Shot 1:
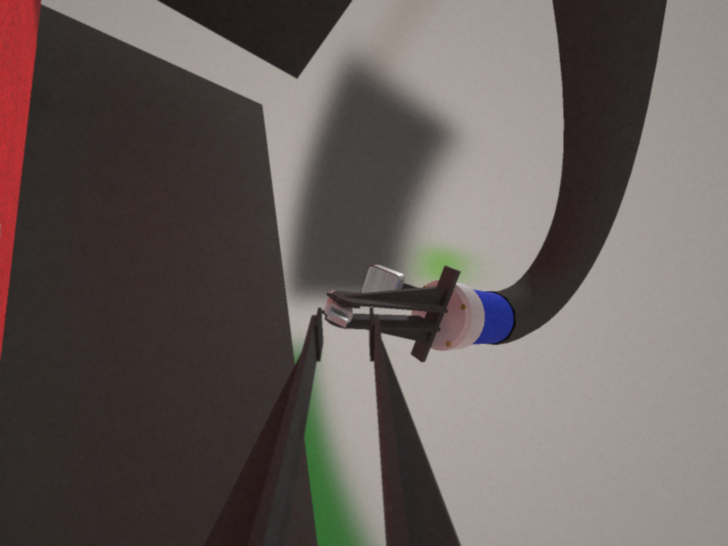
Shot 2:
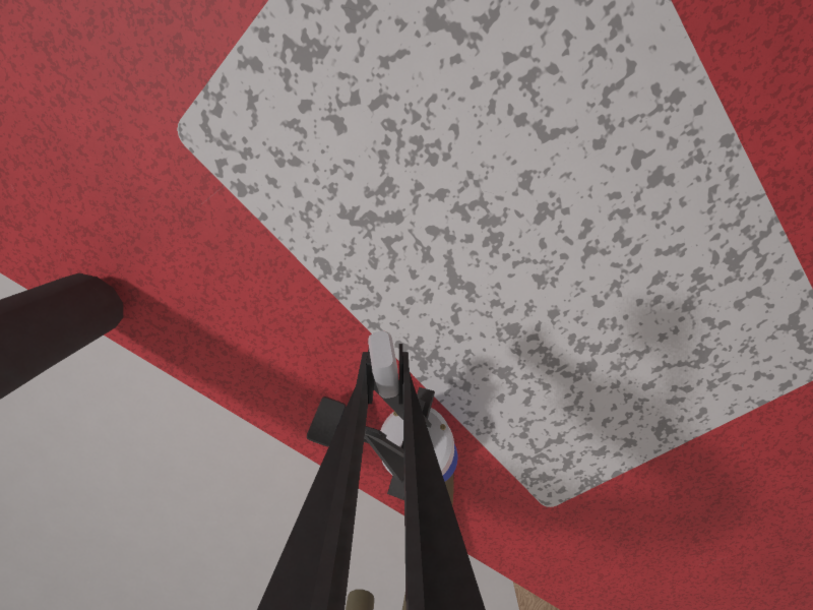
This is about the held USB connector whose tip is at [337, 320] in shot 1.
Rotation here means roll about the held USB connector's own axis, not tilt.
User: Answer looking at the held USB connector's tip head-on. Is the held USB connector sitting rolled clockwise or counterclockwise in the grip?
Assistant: clockwise

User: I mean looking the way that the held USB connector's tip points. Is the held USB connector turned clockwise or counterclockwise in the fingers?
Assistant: counterclockwise

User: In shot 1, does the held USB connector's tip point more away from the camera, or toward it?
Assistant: toward

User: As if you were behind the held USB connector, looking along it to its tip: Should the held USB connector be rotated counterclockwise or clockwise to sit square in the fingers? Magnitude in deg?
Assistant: clockwise, 10°
